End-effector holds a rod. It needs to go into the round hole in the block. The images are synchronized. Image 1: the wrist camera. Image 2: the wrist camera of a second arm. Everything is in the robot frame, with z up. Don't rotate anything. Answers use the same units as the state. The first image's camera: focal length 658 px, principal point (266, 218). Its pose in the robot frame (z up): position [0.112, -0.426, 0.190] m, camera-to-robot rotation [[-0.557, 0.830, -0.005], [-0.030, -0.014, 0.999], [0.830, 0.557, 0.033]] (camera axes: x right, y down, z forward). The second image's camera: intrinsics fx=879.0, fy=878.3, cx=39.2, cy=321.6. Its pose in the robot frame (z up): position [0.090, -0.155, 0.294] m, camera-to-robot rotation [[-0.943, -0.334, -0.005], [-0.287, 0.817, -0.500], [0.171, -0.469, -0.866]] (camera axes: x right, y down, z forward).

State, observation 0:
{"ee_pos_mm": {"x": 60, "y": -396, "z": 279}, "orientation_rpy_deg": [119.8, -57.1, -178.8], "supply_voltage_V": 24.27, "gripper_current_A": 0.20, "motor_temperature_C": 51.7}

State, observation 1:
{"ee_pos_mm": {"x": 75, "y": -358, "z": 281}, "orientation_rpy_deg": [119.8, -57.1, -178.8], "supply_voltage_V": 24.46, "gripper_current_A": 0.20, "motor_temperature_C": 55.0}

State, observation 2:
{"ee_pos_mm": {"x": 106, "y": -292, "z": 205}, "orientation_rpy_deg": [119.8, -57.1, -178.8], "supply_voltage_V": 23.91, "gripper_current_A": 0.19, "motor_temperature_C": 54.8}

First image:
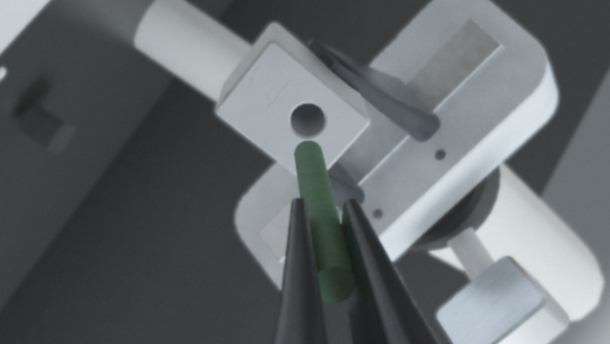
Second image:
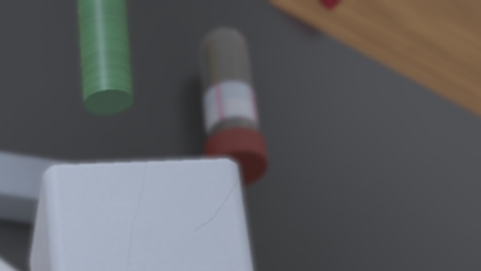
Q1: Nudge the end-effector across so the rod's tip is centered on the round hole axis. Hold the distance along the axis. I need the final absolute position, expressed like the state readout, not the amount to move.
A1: {"x": 103, "y": -294, "z": 203}
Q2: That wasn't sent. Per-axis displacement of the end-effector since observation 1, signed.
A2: {"x": 31, "y": 66, "z": -76}
